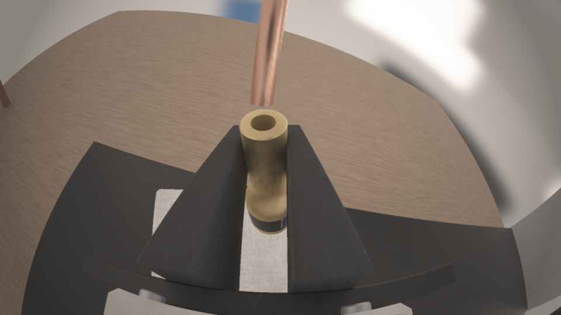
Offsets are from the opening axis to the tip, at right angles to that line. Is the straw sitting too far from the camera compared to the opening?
Yes

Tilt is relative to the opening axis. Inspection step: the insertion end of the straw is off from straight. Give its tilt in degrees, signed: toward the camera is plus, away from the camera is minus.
16.6°

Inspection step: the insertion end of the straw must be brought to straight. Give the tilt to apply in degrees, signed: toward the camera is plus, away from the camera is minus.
-16.6°

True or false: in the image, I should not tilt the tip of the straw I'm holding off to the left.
True

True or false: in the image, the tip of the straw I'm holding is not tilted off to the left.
False

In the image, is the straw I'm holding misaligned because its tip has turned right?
No
